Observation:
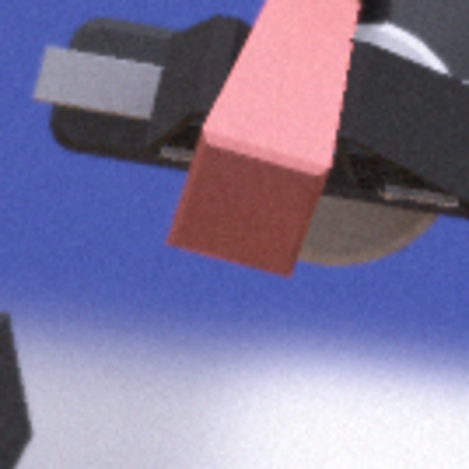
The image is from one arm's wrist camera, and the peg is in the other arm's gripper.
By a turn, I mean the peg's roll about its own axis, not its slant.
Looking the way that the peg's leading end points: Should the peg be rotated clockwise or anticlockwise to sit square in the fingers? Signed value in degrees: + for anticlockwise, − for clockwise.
-9
